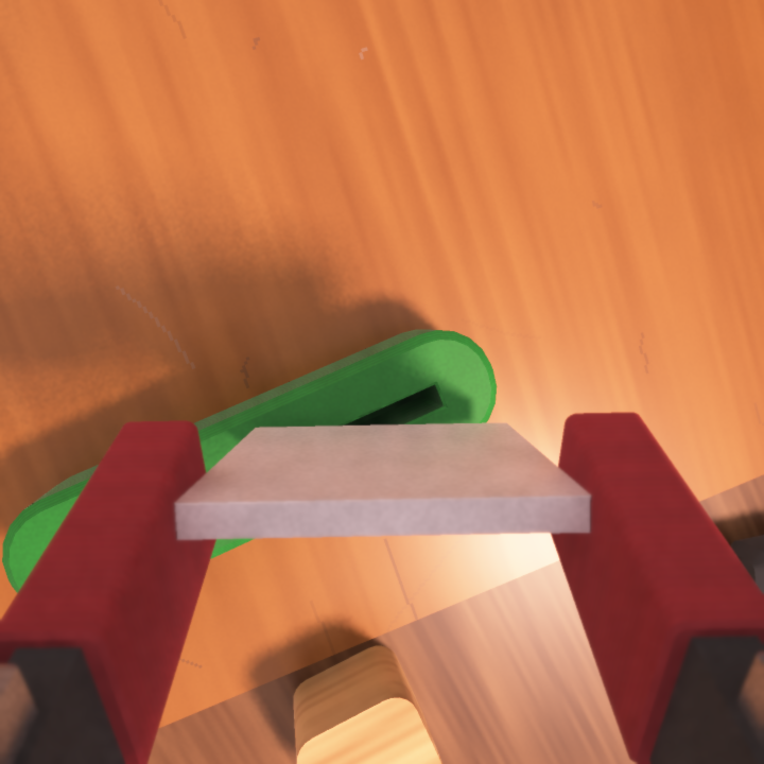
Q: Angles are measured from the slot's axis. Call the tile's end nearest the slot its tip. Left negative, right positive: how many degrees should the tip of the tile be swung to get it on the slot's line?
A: -10°
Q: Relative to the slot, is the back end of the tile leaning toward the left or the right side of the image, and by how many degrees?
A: Toward the left side, 10 degrees
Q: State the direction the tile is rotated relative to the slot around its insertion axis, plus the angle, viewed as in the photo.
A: clockwise, 22°
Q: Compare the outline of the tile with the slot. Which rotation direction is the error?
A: Clockwise
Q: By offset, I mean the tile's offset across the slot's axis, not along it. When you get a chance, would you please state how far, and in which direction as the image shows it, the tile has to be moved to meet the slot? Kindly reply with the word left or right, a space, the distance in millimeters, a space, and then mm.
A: left 10 mm
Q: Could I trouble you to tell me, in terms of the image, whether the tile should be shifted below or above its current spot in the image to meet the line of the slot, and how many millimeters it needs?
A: Below, 2 mm
